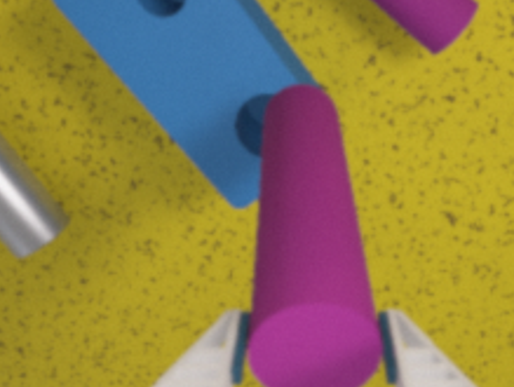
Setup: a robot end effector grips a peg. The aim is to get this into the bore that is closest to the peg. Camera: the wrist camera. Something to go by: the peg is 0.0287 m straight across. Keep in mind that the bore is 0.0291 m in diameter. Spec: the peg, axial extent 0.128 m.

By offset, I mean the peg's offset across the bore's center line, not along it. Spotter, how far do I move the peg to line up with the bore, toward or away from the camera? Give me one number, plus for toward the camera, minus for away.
-12.0 mm
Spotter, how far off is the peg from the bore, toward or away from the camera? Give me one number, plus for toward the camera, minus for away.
+12.0 mm
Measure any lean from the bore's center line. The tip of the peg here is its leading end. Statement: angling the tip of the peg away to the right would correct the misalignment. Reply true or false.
true
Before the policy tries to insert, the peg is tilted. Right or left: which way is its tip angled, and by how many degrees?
Left, 3 degrees
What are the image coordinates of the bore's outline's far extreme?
(265, 158)
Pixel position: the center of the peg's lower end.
(301, 119)
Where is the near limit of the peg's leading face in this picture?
(307, 84)
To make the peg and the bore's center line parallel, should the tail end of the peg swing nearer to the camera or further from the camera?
Nearer
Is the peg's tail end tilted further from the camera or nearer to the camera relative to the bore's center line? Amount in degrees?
5° further
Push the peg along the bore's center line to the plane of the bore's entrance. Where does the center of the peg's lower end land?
(302, 104)
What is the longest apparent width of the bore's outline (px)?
68
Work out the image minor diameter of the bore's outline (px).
65
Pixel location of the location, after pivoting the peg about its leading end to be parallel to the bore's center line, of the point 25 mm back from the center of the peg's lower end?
(300, 141)
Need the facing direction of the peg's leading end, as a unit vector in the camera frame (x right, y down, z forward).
[-0.04, -0.55, 0.84]
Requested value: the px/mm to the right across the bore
2.4
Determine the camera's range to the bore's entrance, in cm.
26.7 cm
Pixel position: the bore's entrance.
(269, 126)
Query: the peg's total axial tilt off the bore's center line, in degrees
6
